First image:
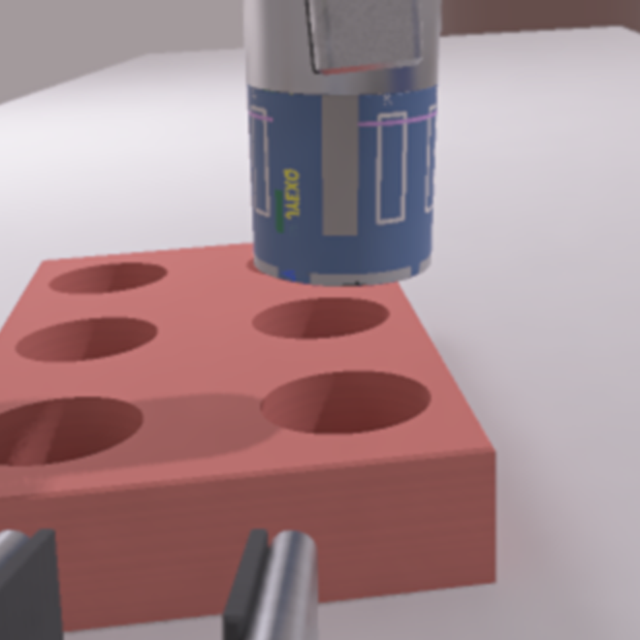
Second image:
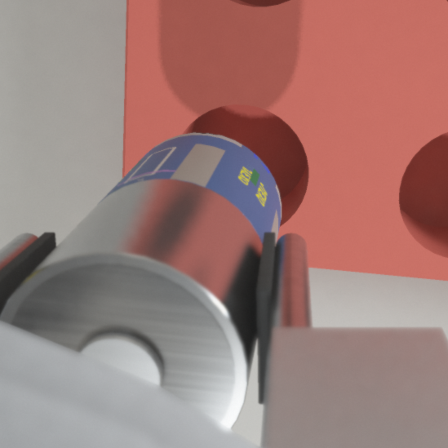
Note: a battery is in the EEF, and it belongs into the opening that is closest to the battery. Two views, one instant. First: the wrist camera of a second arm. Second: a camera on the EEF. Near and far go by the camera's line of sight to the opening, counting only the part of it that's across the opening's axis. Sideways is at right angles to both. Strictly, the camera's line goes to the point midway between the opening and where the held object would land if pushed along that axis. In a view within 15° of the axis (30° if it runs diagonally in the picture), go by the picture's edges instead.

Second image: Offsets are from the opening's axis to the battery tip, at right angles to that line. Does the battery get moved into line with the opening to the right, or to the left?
right

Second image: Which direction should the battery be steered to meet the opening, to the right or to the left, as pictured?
It should be steered to the right.
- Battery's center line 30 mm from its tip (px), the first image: (342, 90)
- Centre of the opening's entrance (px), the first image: (345, 400)
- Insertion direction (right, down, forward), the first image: [0.06, 0.89, 0.45]

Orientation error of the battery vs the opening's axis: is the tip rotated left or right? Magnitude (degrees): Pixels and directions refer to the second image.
Right, 1°
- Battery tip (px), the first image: (342, 262)
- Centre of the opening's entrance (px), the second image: (240, 173)
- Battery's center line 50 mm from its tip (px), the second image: (142, 327)
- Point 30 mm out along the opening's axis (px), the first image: (335, 253)
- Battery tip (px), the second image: (204, 208)
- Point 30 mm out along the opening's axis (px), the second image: (227, 207)
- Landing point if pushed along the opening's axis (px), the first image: (352, 408)
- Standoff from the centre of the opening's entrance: 29.5 mm

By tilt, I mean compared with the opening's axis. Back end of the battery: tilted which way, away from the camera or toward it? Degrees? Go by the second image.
Away from the camera, 4°

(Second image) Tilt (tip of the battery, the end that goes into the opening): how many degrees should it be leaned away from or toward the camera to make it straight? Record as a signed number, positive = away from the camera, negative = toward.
4°
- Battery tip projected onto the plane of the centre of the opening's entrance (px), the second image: (220, 174)

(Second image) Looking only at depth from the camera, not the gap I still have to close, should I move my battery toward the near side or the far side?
Toward the near side.

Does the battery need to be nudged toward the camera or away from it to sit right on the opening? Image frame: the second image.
Toward it

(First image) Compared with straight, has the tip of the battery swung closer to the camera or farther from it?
farther

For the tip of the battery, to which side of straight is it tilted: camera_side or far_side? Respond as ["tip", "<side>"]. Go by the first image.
["tip", "far_side"]
